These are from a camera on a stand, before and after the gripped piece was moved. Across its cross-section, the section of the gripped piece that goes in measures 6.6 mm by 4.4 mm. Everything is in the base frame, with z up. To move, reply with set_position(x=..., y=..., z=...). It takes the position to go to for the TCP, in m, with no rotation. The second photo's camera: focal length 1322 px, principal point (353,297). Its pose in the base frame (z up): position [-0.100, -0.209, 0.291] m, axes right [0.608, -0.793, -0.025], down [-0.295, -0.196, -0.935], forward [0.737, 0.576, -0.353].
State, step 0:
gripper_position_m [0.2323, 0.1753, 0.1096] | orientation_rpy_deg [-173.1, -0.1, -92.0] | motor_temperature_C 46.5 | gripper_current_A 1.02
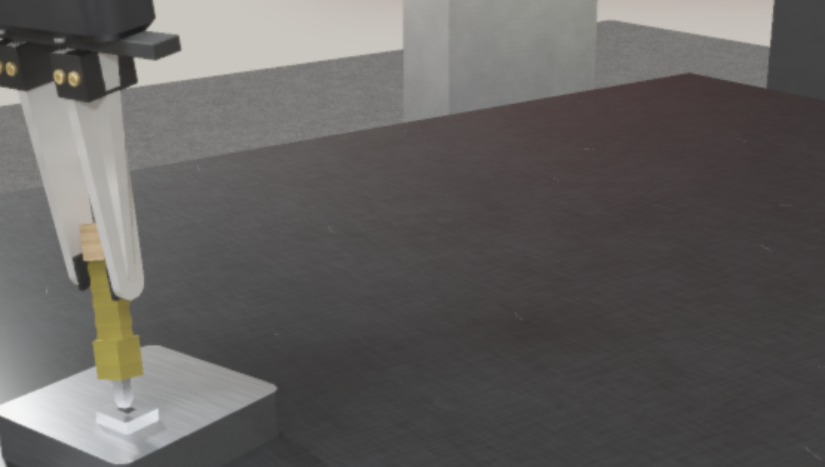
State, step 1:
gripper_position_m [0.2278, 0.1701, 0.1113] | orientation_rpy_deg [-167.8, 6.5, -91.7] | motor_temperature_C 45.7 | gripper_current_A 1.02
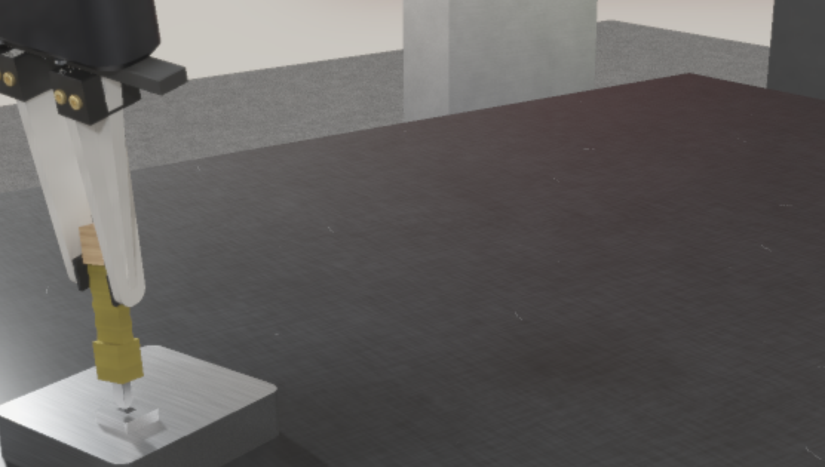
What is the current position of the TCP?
[0.2278, 0.1701, 0.1113]
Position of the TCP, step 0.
[0.2323, 0.1753, 0.1096]
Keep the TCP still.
set_position(x=0.2278, y=0.1701, z=0.1113)
